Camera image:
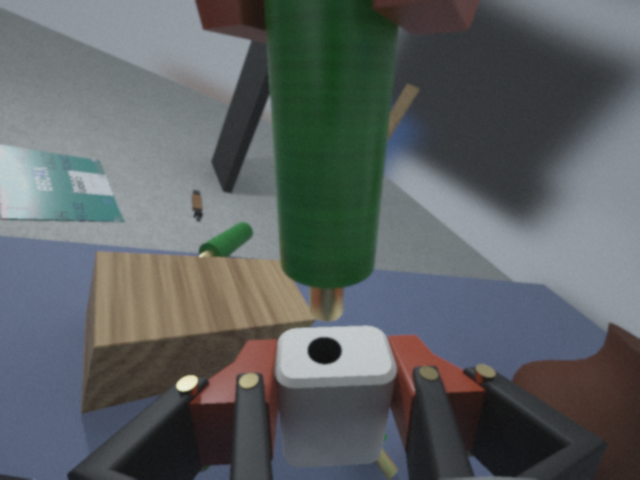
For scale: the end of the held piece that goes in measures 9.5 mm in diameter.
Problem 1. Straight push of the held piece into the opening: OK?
Yes. It's lined up and straight, so slide it straight in.
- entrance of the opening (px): (324, 349)
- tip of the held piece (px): (326, 310)
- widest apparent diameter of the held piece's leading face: 32 px
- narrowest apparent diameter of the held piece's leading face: 22 px
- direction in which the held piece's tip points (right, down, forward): [-0.01, 0.88, 0.47]
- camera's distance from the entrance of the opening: 9.3 cm
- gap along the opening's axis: 15.7 mm
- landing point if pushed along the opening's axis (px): (325, 350)
